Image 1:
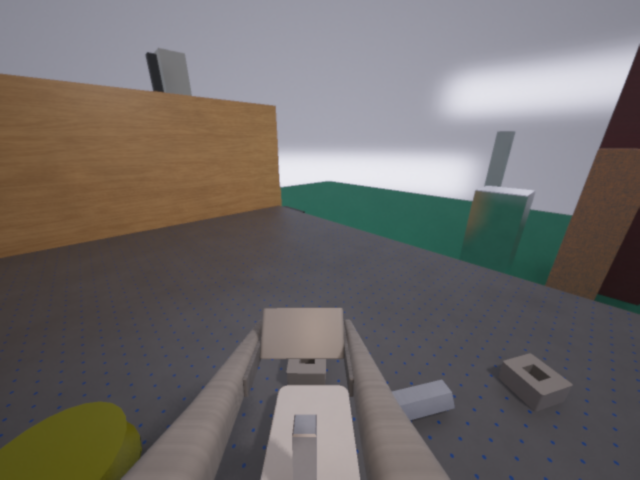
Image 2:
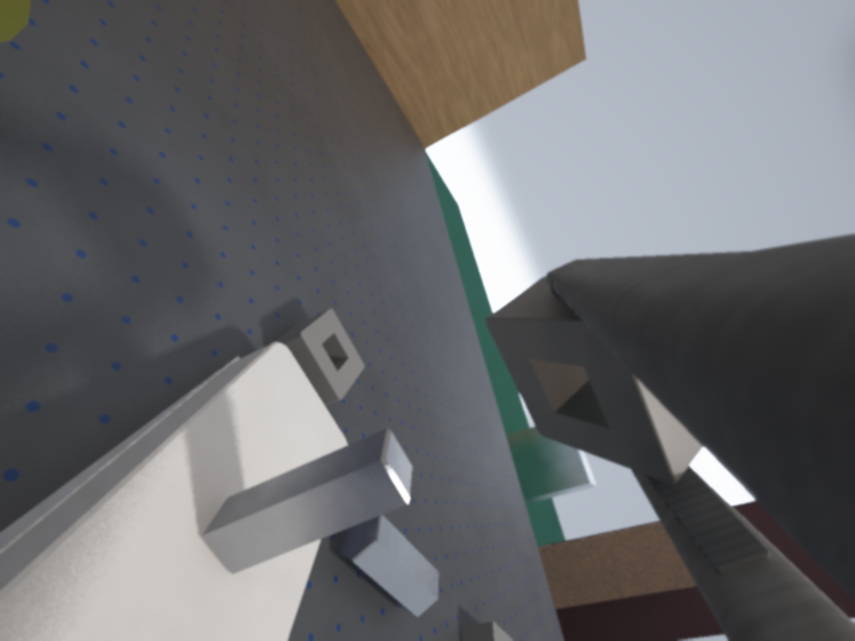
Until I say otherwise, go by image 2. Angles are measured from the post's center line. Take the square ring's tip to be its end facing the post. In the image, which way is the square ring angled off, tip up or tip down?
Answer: Tip down
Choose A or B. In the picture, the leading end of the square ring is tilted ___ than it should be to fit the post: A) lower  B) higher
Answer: A
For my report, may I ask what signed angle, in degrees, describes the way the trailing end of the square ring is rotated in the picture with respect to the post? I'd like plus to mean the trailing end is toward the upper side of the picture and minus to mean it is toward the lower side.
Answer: +17°
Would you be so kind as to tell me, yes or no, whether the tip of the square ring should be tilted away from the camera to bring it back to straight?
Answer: Yes
